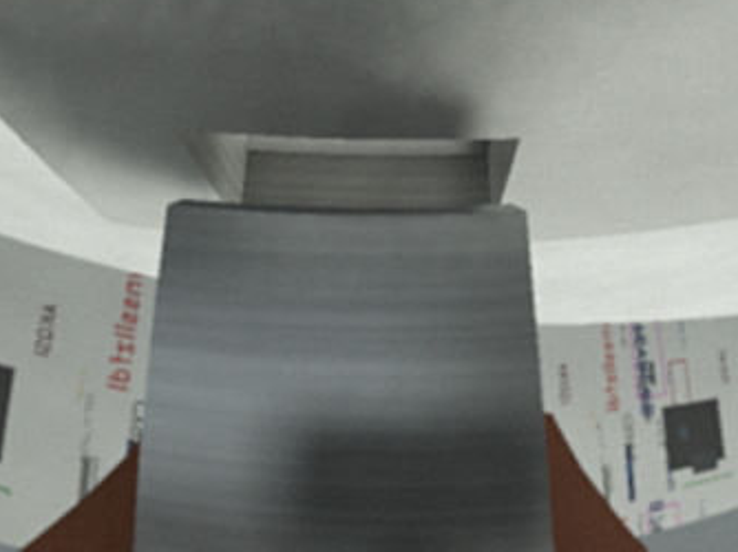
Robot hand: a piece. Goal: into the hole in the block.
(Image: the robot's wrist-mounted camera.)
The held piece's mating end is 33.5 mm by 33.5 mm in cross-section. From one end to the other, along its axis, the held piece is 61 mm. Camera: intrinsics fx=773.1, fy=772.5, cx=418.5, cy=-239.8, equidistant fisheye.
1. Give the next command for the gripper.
Move the piece 9 mm further from the camera. Then slide it straight in.
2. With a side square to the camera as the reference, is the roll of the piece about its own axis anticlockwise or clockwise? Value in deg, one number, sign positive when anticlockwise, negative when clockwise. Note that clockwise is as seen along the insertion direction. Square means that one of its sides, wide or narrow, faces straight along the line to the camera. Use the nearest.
4.2
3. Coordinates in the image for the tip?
[356, 245]
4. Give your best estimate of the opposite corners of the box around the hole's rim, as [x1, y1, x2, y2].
[172, 129, 520, 230]
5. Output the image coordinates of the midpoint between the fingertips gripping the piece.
[359, 431]
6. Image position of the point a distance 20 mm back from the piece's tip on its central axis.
[354, 416]
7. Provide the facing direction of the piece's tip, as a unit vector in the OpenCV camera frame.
[-0.02, -0.64, 0.76]
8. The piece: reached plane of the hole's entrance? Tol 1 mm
No
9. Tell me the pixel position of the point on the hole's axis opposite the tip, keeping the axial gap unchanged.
[352, 263]
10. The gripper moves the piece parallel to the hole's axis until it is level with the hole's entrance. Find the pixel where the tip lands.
[359, 169]
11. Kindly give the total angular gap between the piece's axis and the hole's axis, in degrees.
1.1
